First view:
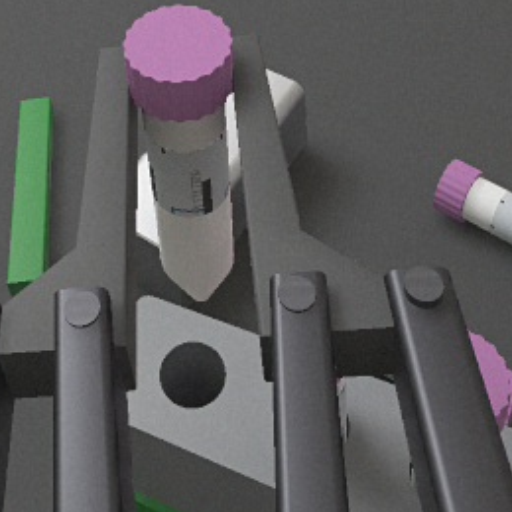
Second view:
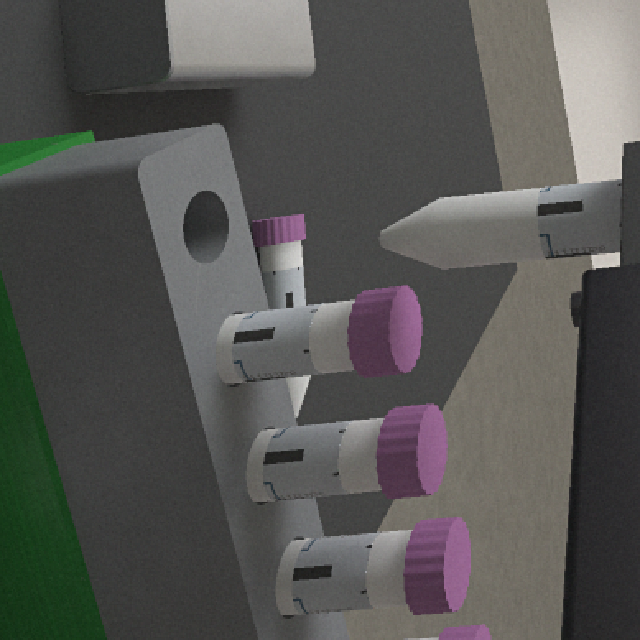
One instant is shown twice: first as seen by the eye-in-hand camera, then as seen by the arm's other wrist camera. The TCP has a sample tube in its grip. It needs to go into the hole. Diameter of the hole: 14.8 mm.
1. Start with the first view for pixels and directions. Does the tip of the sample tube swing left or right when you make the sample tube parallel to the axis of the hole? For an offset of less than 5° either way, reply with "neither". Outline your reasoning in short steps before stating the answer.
Tip at (200, 293)
50 mm back along its center line: (184, 118)
If it were straight, that would be at (172, 118)
The difference has a component of 11.4 px right
At about 6.02 px/mm, that's 11.4 / 6.02 = 1.9 mm
Its rear end leans asin(1.9 / 50) = 2° that way, so its tip points left
=> neither
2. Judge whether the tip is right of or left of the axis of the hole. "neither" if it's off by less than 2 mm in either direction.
right
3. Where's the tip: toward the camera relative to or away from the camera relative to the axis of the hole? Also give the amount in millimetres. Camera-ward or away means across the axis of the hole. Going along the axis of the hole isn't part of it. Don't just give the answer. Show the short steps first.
The first view: tip at (200, 293), hole at (192, 374)
The second view: tip at (383, 239), hole at (206, 226)
Let g be the gap along the axis, d the offset away from the first view's camera, and s the offset to the right in the first view
s ≈ 4.5 mm
In the first view it looks 13.3 mm out along the axis: 0.48 g + 0.88 d - 0.02 s = 13.3
In the second view it looks 31.1 mm out along the axis: 0.82 g + 0.36 d + 0.44 s = 31.1
Solving: g = 37.9 mm, d = -5.5 mm
=> 5.5 mm toward
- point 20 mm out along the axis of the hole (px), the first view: (183, 323)
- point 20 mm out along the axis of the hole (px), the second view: (297, 214)
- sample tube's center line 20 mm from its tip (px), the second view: (480, 229)
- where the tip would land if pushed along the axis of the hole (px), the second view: (208, 261)
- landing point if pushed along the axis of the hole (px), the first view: (217, 395)
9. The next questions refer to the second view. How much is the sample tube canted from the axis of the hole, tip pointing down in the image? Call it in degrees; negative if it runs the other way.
-2
